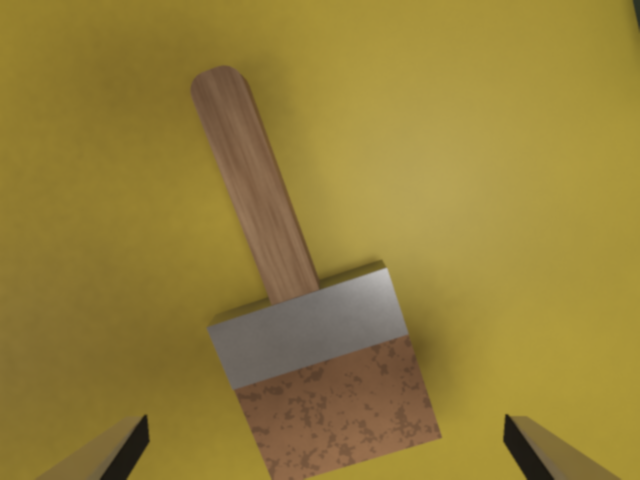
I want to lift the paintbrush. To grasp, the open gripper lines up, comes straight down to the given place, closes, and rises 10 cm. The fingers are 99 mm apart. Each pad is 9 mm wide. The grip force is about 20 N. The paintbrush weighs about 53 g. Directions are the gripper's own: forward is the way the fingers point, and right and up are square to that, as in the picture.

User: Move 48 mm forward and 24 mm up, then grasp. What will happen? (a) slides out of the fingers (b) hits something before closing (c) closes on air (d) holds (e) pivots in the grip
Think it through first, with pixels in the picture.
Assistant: Open fingertips: [195, 291] and [457, 290]
Their height above the table: 3 mm
Way in: clear.
The fingers overlap it by 10 mm from their tips.
Width at the pads: 48 mm
Once gripped, the pads press on it about 20° from head-on.
Weight: about 53 g
Center of mass: [307, 321], 12 mm horizontally from the middle of where it's gripped
The pads can hold that.
Answer: d
